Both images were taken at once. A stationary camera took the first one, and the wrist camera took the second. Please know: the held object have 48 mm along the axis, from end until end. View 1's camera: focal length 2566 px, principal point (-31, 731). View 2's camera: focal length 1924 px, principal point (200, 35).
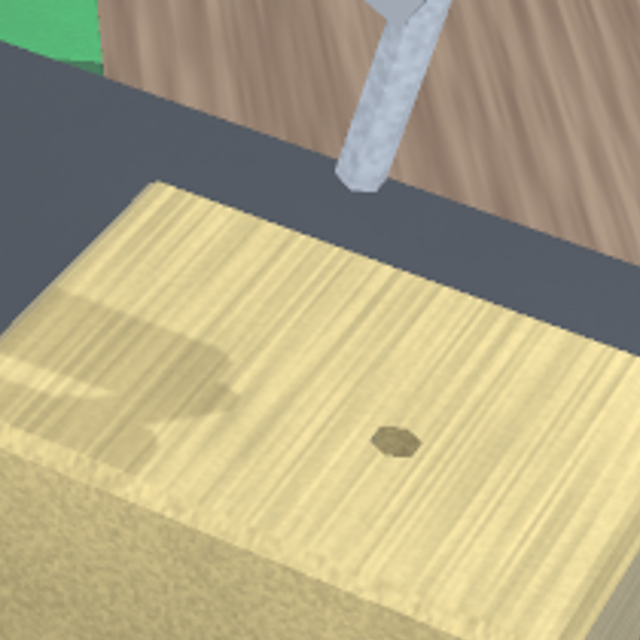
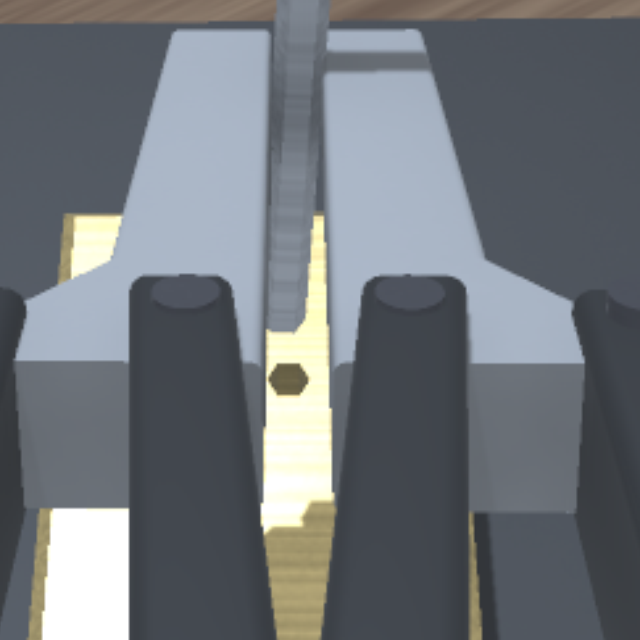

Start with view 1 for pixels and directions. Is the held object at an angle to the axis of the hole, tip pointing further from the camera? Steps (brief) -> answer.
If it were straight, the held object would be seen about 58° from end-on
It's seen about 52° from end-on
Its tail end leans 58 - 52 = 6° nearer to the camera, so its tip points further from the camera
Answer: yes

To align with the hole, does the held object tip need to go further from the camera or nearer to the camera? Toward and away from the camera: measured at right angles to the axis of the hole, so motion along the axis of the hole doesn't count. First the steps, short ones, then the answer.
View 1: tip at (359, 177), hole at (395, 441)
View 2: tip at (282, 319), hole at (288, 379)
Let g be the gap along the axis, d the offset away from view 1's camera, and s the offset to the right in view 1
s ≈ -8.0 mm
In view 1 it looks 21.9 mm out along the axis: 0.79 g + 0.61 d + 0.01 s = 21.9
In view 2 it looks -0.5 mm across the axis (right is positive): -0.96 d - 0.29 s = -0.5
Solving: g = 25.6 mm, d = 2.9 mm
Answer: nearer
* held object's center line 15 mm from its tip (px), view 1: (408, 39)
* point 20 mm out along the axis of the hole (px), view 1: (434, 265)
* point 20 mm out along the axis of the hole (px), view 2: (287, 280)
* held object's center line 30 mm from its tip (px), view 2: (296, 99)
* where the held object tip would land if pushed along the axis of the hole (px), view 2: (284, 446)
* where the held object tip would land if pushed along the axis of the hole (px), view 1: (316, 407)

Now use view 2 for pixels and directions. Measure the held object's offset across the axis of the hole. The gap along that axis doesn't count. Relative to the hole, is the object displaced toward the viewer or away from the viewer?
Toward the viewer

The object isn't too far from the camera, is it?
No, it isn't.
